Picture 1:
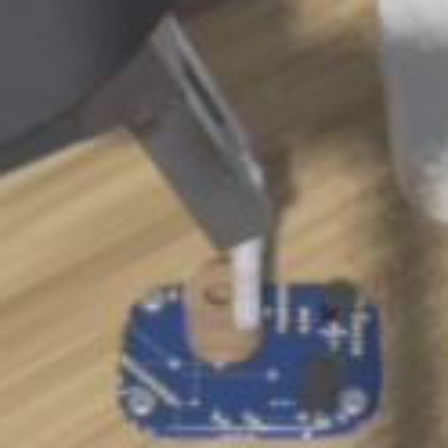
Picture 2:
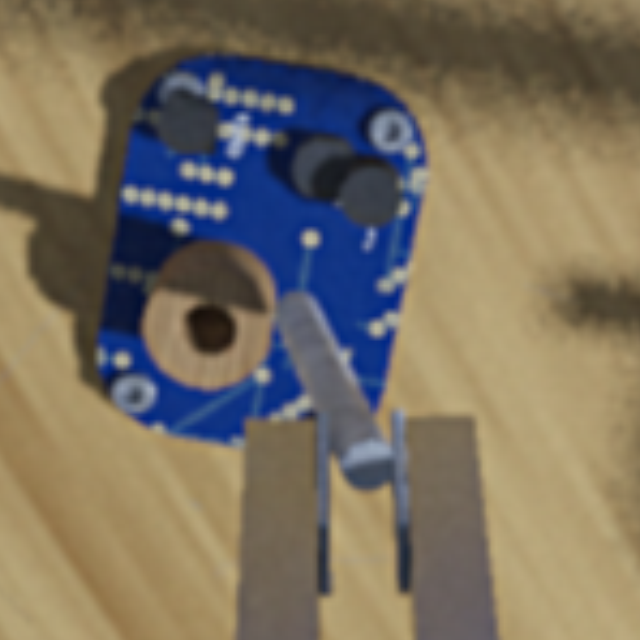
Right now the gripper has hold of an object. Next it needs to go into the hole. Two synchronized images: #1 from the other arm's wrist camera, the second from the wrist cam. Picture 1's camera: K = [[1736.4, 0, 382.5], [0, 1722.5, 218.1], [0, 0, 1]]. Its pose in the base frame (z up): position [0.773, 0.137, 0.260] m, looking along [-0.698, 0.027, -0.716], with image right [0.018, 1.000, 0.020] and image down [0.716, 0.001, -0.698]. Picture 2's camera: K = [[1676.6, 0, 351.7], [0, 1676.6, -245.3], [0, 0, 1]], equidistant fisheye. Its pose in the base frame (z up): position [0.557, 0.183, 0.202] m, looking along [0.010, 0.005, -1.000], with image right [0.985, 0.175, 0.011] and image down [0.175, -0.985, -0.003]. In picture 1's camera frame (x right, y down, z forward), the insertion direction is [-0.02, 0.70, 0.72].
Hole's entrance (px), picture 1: [221, 291]
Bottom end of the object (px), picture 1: [246, 316]
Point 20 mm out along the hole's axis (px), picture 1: [216, 218]
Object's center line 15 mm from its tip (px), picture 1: [246, 272]
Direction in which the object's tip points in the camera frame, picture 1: [-0.06, 0.57, 0.82]
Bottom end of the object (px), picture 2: [295, 312]
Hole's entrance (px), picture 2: [207, 329]
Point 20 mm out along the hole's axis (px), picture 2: [193, 392]
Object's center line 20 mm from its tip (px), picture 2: [323, 371]
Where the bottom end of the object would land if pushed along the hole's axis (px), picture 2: [296, 302]
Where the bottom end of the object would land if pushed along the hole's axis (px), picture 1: [247, 329]

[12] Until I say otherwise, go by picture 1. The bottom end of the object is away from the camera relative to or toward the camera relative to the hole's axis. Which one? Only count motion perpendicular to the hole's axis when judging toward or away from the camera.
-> Toward

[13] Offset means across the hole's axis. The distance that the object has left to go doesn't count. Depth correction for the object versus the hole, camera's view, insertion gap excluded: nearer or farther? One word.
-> farther

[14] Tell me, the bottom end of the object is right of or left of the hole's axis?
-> Right

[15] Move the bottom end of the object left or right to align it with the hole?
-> Left

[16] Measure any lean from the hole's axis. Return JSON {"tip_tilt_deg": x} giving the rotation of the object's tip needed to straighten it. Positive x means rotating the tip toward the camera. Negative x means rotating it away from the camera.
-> {"tip_tilt_deg": 9.4}

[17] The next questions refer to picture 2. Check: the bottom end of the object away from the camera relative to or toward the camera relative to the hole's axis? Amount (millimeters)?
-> Toward, 5.0 mm

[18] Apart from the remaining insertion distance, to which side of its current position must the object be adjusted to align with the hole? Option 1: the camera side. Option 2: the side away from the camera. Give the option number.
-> 2

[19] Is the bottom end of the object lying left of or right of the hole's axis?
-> Right
